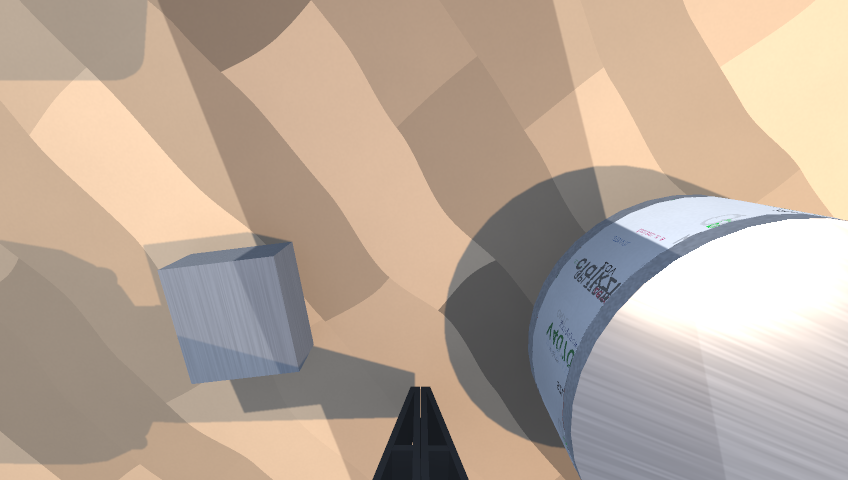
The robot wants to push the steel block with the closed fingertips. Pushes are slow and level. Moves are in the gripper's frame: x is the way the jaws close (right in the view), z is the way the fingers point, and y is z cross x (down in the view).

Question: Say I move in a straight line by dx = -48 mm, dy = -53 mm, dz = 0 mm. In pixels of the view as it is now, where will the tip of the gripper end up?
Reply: (242, 235)

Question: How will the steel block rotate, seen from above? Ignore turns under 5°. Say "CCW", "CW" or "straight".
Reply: CCW
